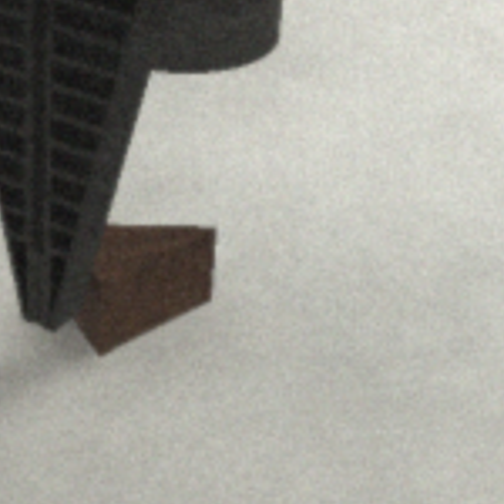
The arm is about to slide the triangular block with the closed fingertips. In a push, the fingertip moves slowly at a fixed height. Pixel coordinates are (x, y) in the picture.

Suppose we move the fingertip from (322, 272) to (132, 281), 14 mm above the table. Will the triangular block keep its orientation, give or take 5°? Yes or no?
No
